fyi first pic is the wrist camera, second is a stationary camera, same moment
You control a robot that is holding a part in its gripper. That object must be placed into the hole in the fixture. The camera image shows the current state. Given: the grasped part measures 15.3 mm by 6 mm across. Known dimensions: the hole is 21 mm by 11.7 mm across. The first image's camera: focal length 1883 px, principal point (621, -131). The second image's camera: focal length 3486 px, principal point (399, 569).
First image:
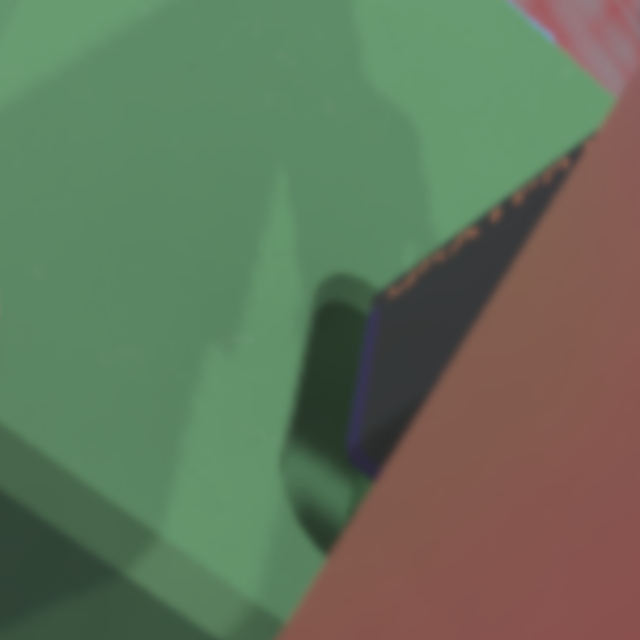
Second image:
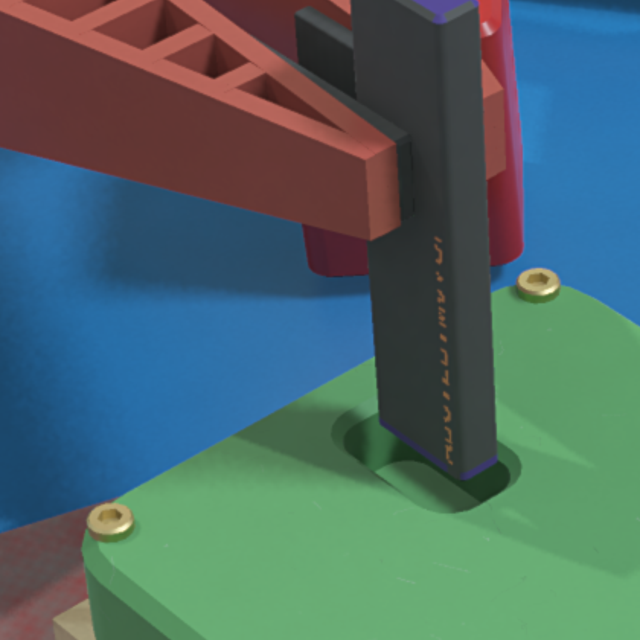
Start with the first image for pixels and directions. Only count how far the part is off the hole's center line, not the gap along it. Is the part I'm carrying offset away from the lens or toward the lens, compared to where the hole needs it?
It's offset away from the lens.

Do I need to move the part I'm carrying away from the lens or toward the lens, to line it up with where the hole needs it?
I need to move it toward the lens.

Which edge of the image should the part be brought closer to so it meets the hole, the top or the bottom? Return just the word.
bottom

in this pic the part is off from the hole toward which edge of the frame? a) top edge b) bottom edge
a

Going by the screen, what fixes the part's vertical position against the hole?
Bring it lower
